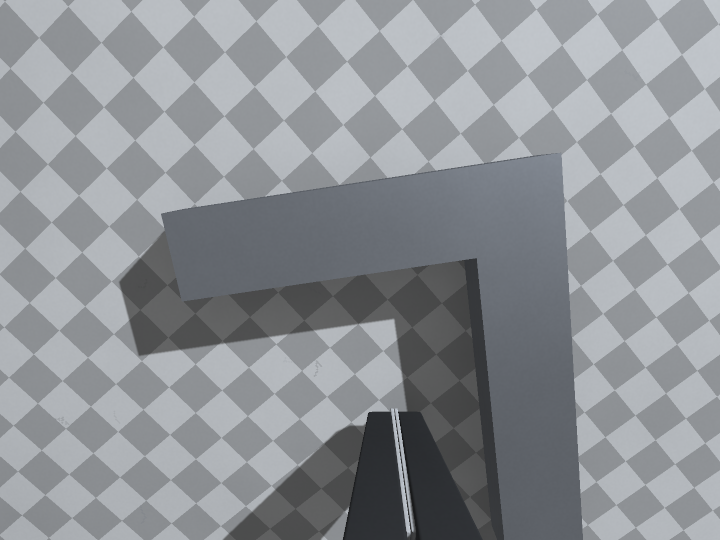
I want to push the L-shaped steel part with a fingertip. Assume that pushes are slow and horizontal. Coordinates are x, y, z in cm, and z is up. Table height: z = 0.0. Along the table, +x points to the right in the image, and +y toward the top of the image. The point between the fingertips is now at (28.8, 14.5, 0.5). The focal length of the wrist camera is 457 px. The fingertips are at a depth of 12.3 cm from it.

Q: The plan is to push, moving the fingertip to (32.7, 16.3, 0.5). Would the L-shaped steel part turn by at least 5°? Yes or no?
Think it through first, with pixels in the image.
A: The push goes from (393, 424) to (541, 360).
In the image, it goes mostly right.
The center of mass is at (445, 315).
The push's line passes below the center of mass.
Pushing right, below the center of mass, turns it counterclockwise.
Answer: Yes

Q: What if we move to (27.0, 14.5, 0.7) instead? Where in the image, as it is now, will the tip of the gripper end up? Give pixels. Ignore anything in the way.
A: (323, 430)

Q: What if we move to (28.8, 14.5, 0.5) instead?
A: (393, 425)

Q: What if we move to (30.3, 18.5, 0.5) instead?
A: (452, 278)

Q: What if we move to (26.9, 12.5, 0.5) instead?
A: (324, 489)
